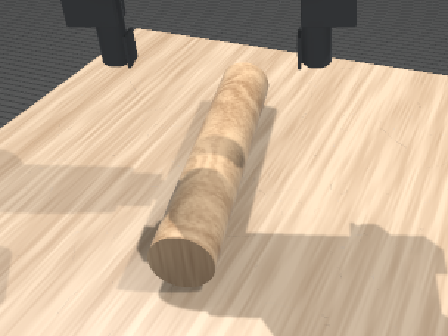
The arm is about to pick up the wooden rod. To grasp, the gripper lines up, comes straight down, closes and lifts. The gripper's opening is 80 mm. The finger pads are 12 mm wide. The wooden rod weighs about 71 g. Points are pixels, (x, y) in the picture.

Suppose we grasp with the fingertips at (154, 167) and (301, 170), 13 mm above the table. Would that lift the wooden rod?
Yes
